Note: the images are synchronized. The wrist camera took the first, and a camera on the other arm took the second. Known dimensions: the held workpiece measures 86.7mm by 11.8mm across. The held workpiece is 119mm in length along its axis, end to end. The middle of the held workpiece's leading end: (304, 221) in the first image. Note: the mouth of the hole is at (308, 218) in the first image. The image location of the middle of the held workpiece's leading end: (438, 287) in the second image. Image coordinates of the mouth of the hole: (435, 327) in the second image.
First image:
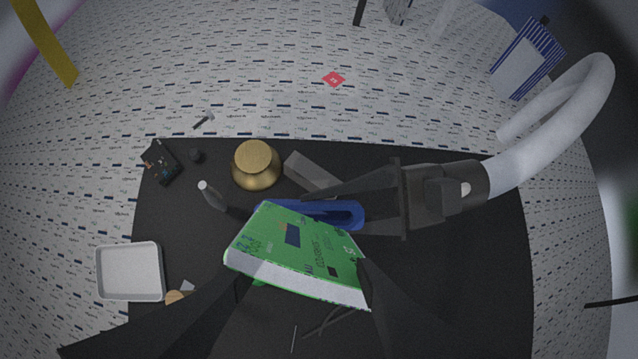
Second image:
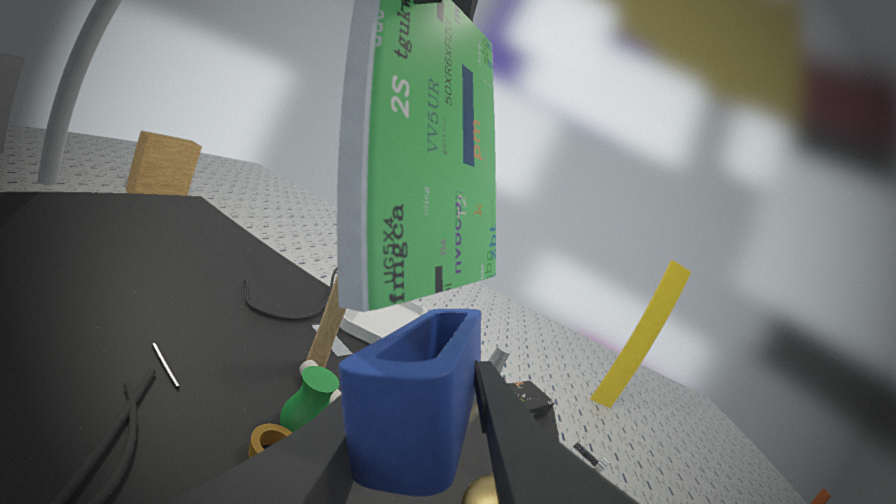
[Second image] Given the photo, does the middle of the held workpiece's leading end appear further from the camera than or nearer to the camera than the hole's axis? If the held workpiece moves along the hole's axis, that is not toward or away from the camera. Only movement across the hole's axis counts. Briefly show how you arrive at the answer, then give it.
The second image: leading end at (438, 287), hole at (435, 327)
The first image: leading end at (304, 221), hole at (308, 218)
Let g be the gap along the axis, d the offset away from the second image's camera, and s the offset to the right in the second image
s ≈ 1.2 mm
In the second image it looks 14.6 mm out along the axis: 0.98 g + 0.18 d = 14.6
In the first image it looks -3.1 mm across the axis (right is positive): -0.92 d - 0.38 s = -3.1
Solving: g = 14.4 mm, d = 2.9 mm
So: further

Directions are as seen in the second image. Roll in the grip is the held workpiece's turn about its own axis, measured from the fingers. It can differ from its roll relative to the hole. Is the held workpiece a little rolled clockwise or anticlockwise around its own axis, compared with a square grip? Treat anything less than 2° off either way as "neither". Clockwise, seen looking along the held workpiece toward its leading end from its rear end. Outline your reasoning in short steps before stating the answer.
Across its leading end, its midline runs from (425, 286) to (452, 289)
Square in the fingers, that would run from (423, 287) to (454, 288)
So it's rolled about 22° clockwise
So: clockwise

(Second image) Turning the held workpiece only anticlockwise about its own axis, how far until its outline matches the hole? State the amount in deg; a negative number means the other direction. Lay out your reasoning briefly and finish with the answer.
Across its leading end, its midline runs from (425, 286) to (452, 289)
Matched to the hole, that would run from (423, 287) to (454, 288)
So it's rolled about 22° clockwise
So: +22

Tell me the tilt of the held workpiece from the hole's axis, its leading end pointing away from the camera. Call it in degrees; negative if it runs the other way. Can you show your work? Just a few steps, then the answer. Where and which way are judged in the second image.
If it were straight, the held workpiece would be seen about 87° from end-on
It's seen about 80° from end-on
Its rear end leans 87 - 80 = 7° nearer to the camera, so its leading end points further from the camera
So: +7
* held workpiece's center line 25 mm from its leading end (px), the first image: (305, 229)
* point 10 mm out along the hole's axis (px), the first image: (307, 221)
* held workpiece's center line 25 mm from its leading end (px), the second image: (438, 219)
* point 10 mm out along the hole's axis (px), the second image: (435, 299)
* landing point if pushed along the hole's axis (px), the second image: (439, 325)
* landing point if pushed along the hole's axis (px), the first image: (305, 217)
